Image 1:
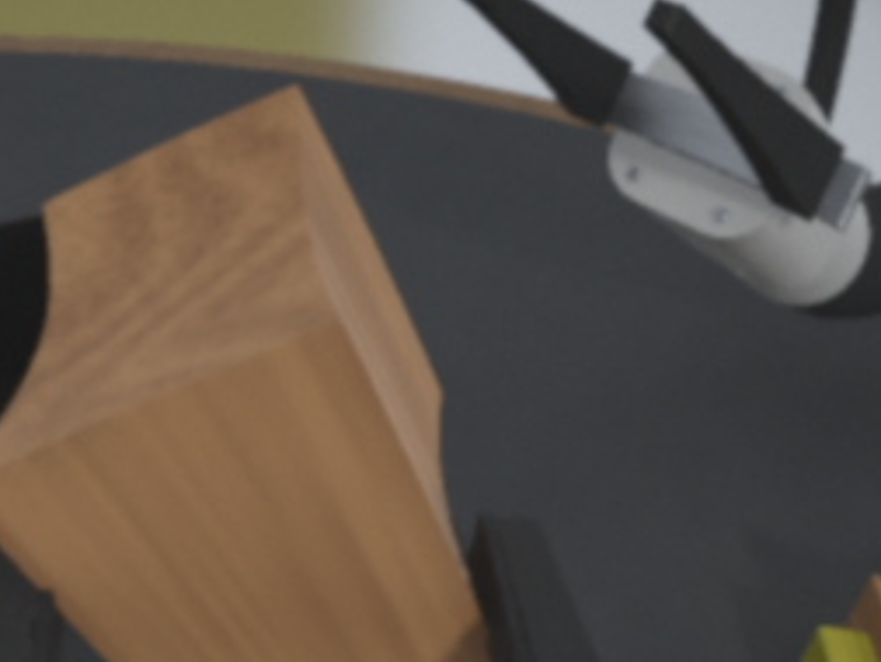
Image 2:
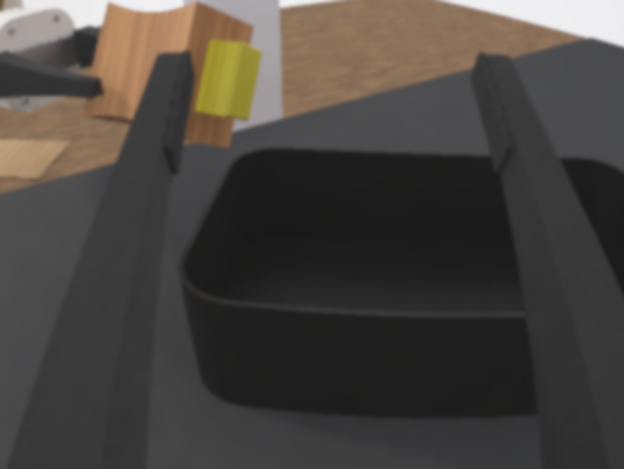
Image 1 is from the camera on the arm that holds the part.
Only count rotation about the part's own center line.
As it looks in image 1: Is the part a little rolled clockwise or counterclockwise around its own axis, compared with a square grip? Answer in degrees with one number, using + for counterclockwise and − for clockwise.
+27
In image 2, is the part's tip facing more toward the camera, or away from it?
toward
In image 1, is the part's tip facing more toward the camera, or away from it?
away
